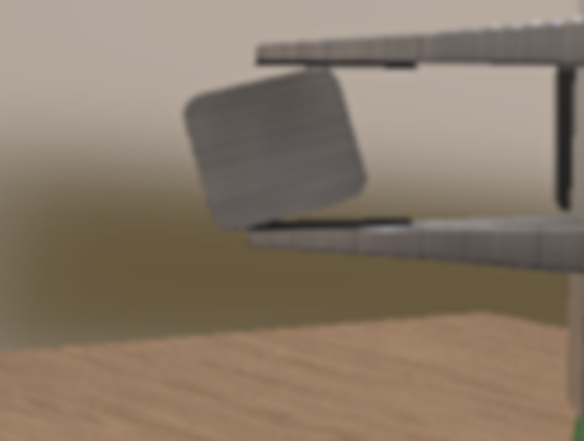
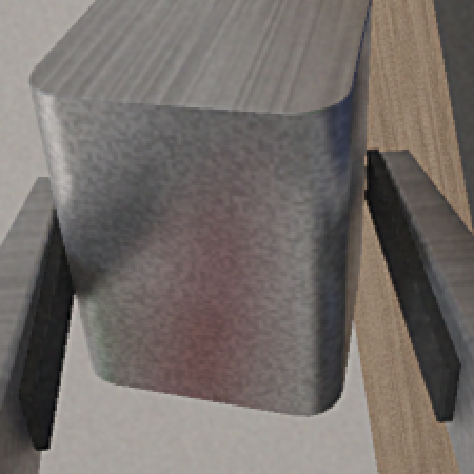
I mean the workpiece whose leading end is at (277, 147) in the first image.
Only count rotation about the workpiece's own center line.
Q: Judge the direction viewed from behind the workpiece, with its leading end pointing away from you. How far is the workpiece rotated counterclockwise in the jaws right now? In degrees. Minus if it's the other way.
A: -16

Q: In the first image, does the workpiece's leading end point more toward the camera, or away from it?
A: Toward

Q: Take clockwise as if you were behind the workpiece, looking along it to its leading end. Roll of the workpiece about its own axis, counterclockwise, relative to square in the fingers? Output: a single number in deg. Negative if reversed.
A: -16

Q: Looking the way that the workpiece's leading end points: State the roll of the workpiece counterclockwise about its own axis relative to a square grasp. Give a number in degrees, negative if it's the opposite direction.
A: -16
